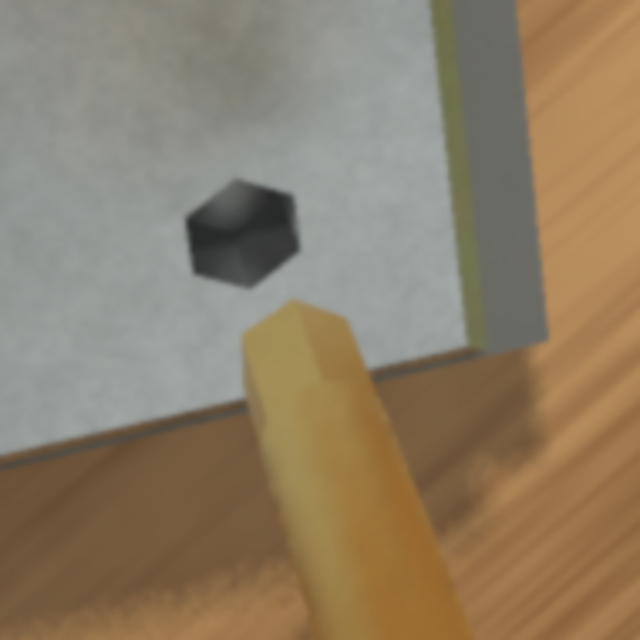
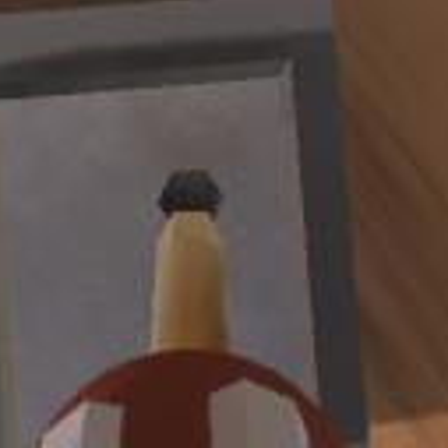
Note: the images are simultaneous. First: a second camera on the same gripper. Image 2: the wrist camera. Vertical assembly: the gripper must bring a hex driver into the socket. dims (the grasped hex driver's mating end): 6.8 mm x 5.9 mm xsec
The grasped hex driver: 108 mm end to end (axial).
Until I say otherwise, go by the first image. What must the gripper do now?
Roll the hex driver 5 deg counterclockwise, as seen from its rear end. Shift the hex driver 0.6 mm left. Then push it straight in.
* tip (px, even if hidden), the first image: (294, 349)
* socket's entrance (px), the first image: (243, 234)
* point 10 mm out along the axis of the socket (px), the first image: (269, 309)
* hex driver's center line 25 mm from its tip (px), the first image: (380, 596)
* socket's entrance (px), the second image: (191, 200)
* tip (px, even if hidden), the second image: (190, 239)
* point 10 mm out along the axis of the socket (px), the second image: (191, 228)
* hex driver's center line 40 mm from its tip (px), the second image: (190, 407)
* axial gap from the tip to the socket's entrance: 15.3 mm
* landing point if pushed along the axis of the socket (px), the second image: (190, 195)
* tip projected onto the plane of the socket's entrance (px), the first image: (252, 231)
